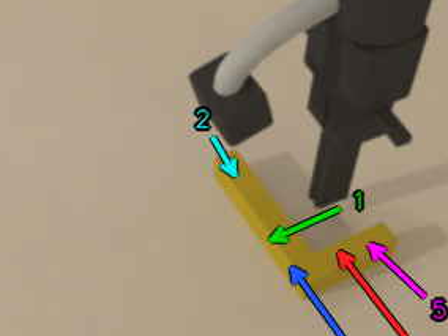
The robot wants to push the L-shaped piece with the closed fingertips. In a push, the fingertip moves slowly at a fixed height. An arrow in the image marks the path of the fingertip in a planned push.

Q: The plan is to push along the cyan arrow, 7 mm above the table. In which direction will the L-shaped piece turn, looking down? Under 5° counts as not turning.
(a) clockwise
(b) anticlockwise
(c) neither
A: c
